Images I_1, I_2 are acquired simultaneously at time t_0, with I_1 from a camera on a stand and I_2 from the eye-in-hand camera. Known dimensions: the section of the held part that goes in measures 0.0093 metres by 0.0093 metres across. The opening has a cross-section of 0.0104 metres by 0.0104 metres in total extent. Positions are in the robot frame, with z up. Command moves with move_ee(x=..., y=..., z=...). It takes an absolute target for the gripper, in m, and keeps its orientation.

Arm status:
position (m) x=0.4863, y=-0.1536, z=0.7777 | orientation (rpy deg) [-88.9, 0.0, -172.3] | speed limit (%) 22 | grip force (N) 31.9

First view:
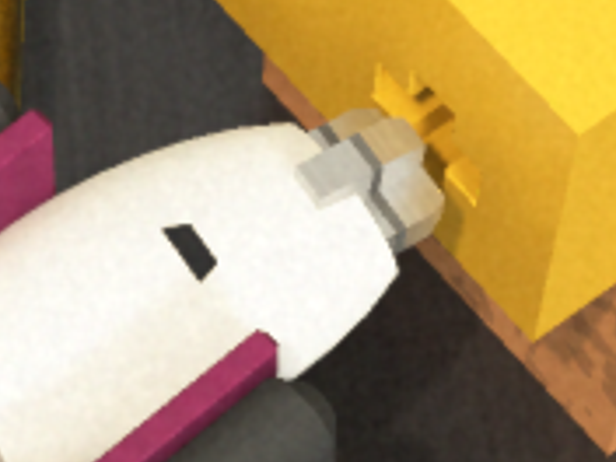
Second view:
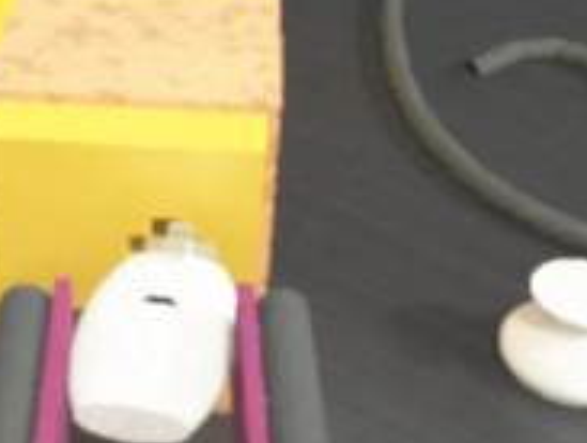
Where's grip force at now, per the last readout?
31.9 N
